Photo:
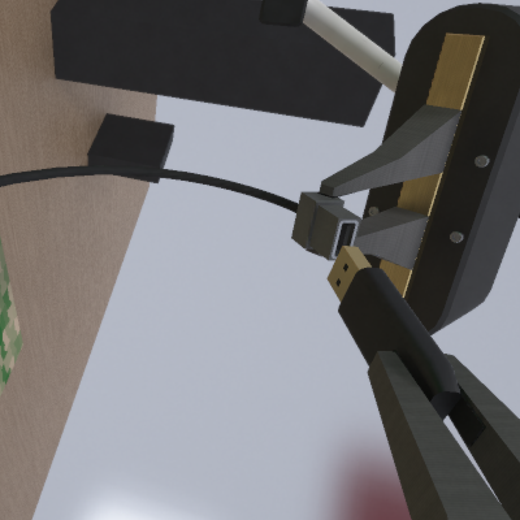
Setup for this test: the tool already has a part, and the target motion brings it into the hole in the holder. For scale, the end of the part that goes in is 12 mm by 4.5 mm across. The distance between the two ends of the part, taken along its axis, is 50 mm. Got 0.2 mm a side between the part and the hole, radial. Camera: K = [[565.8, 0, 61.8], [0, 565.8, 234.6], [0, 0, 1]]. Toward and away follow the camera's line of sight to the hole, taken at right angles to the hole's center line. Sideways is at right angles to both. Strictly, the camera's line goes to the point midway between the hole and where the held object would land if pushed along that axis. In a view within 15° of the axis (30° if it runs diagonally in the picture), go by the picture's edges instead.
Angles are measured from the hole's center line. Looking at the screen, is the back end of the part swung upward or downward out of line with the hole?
downward
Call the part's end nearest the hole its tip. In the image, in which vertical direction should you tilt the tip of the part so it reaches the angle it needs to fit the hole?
Down
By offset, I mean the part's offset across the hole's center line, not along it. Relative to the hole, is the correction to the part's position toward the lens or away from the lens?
Away from the lens
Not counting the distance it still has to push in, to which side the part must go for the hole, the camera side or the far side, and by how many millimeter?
To the far side, 21 mm.
